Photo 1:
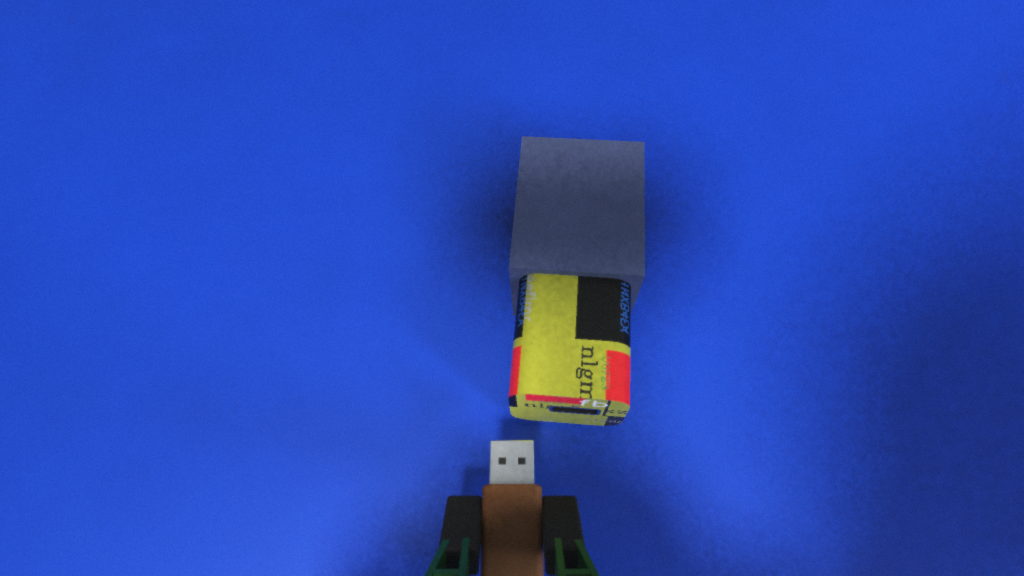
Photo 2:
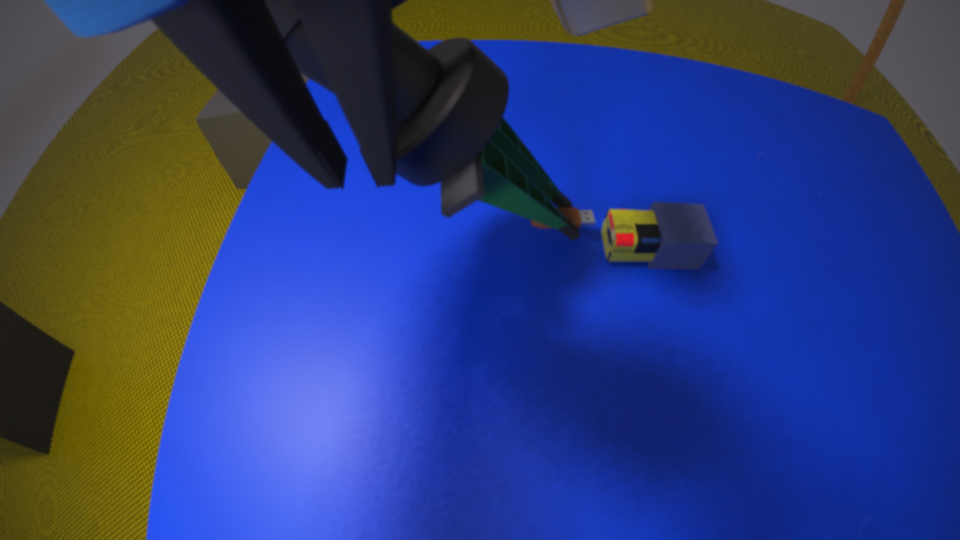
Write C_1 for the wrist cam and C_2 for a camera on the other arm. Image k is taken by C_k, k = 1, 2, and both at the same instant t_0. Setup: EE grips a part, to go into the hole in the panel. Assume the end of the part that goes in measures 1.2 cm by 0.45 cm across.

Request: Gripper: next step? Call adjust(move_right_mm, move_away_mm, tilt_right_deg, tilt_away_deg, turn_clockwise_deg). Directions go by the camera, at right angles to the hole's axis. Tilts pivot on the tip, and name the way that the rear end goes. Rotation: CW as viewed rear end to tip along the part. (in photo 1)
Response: adjust(17.0, 0.9, -5, 4, -2)
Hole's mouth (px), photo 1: (574, 410)
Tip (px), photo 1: (512, 442)
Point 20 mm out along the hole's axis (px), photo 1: (571, 483)
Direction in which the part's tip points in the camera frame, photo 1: [0.00, -0.87, 0.49]
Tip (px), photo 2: (593, 217)
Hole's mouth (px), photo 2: (609, 236)
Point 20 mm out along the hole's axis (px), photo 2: (584, 235)
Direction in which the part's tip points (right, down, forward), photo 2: [1.00, -0.04, 0.09]
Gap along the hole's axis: 10.5 mm
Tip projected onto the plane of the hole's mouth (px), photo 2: (606, 217)
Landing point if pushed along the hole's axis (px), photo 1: (515, 404)
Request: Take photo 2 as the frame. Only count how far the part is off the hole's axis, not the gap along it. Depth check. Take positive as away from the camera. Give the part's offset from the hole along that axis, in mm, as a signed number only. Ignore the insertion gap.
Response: +9.6
